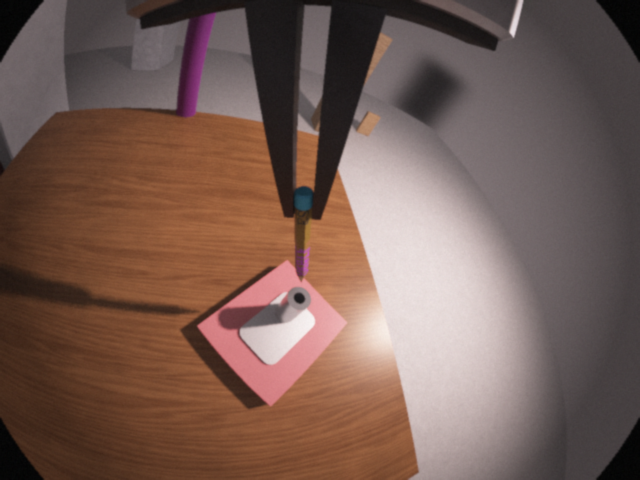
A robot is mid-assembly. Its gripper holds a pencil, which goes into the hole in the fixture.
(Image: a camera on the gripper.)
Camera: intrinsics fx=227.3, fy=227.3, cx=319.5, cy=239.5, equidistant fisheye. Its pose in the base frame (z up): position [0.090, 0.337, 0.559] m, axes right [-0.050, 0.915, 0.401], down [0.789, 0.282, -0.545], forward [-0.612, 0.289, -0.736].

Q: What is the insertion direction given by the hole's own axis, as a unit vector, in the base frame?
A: [0.00, 0.00, -1.00]
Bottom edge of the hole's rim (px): (299, 303)
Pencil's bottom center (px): (301, 281)
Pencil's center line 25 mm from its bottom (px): (301, 267)
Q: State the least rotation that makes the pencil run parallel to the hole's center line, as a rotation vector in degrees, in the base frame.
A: [-19, 0, 0]
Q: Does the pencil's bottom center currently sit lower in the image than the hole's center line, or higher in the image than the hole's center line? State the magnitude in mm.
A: 12.9 mm higher
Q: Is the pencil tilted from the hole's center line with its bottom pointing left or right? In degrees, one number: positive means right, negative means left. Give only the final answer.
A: 19
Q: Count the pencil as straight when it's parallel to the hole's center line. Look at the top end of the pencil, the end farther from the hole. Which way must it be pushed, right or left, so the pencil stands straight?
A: Right
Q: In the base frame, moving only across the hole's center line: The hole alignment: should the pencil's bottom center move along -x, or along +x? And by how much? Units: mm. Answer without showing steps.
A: 12.8 mm +x
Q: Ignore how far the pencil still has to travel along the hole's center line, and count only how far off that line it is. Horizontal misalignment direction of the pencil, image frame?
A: left
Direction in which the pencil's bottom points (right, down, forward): [-0.08, 0.61, 0.79]
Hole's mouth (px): (299, 298)
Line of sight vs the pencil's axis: 27 deg
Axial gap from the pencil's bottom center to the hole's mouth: 7.6 mm
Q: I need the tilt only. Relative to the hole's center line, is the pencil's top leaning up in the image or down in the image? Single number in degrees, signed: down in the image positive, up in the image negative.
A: -1
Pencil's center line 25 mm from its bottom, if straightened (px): (311, 269)
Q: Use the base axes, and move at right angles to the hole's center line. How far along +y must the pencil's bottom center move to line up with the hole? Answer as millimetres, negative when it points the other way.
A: 2.3
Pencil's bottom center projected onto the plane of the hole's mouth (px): (298, 285)
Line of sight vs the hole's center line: 28 deg
